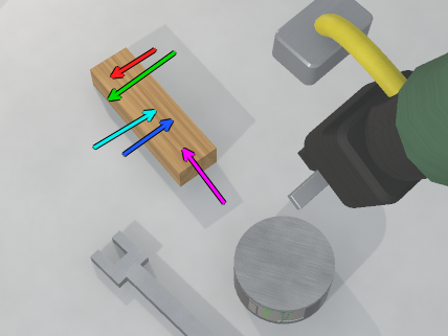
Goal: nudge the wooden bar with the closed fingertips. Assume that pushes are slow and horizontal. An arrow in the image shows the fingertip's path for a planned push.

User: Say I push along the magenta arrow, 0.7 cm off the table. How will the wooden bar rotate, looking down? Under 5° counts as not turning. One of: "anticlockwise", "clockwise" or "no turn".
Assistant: no turn

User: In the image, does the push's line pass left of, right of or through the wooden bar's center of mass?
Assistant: Through it

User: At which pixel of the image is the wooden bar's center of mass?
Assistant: (152, 115)

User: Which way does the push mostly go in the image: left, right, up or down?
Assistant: up

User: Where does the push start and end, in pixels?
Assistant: From (223, 202) to (184, 150)
